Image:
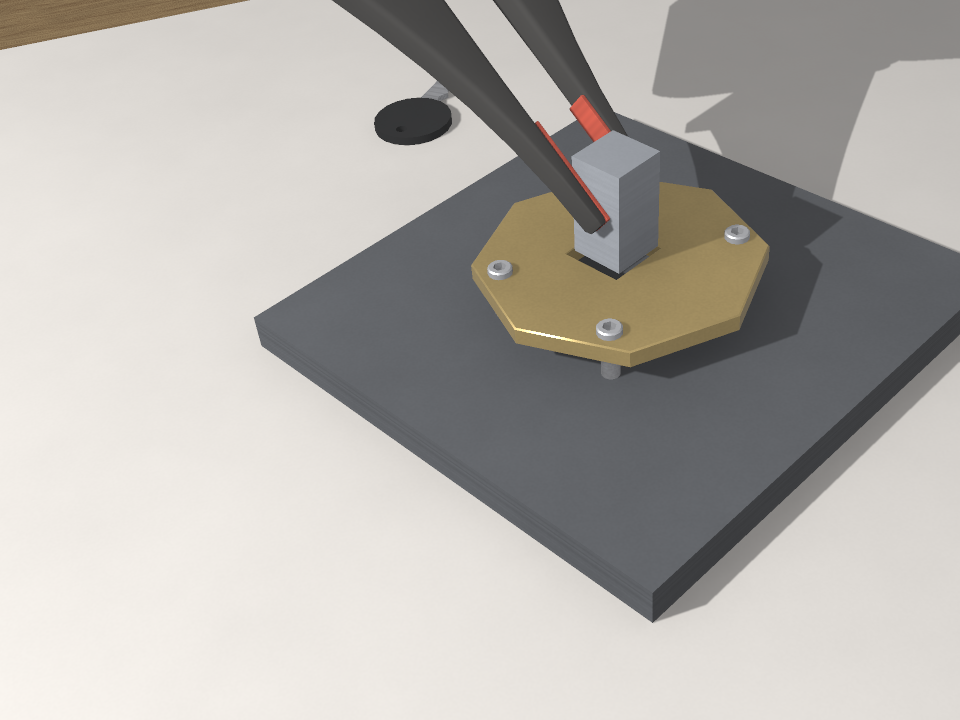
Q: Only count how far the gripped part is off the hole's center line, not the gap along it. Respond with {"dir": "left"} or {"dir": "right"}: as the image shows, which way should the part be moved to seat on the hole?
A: {"dir": "left"}
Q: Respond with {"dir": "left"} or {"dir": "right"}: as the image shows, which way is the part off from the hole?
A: {"dir": "right"}
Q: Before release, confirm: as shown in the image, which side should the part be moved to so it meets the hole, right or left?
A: Left
